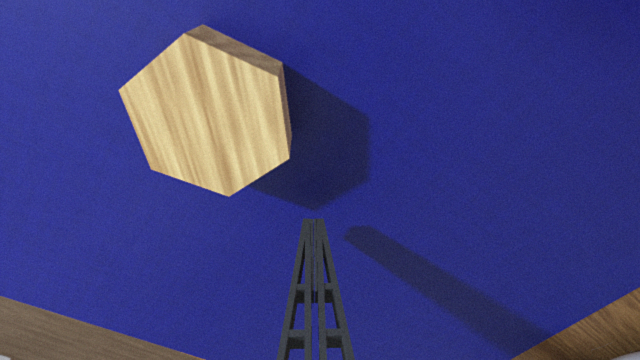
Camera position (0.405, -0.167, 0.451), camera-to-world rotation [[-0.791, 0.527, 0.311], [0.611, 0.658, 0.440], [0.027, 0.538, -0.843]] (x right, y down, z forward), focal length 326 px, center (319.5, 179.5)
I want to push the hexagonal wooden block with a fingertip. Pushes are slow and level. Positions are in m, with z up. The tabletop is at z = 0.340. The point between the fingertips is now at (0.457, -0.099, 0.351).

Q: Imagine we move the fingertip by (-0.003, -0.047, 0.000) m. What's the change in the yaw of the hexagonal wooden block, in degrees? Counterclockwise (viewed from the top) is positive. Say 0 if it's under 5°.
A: 0

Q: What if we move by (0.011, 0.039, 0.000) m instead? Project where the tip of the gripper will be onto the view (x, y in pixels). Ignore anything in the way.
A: (347, 287)

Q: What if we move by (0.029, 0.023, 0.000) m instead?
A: (296, 286)

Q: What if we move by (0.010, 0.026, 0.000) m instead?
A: (332, 271)

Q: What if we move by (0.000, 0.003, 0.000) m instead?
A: (318, 230)
